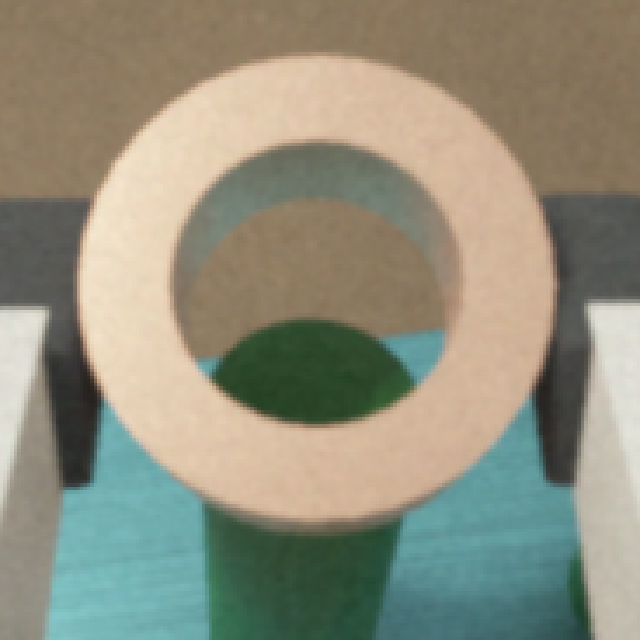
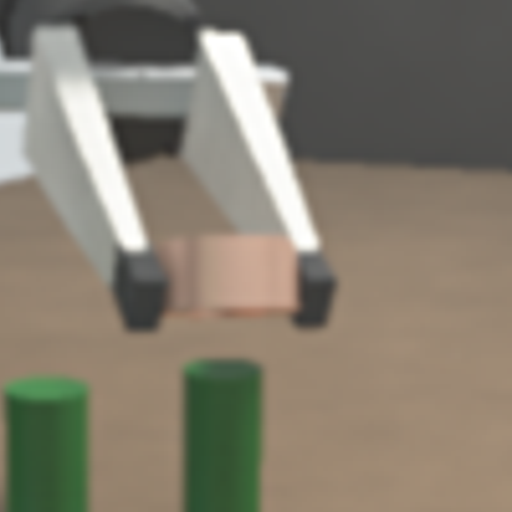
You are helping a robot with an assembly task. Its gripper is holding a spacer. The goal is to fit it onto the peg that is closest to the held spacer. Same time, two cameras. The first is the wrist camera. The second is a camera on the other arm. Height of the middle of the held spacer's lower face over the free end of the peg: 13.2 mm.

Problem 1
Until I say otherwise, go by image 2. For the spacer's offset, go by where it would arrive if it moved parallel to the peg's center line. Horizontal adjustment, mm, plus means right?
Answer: -1 mm
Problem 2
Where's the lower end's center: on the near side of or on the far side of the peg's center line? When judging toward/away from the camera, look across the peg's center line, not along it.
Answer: Near side
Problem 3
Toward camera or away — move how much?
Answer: 2 mm away from the camera.
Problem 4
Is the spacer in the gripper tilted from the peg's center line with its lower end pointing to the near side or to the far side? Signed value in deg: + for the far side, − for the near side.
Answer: -16
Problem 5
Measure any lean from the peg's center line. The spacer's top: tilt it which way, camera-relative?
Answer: Toward the camera.
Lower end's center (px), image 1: (316, 324)
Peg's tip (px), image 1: (311, 419)
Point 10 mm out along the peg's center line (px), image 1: (317, 368)
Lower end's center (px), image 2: (227, 313)
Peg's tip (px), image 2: (223, 367)
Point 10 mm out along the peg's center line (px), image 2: (223, 325)
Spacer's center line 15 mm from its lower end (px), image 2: (225, 248)
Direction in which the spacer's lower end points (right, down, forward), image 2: [0.02, 0.99, -0.14]
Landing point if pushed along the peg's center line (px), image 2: (227, 370)
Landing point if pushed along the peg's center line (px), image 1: (309, 394)
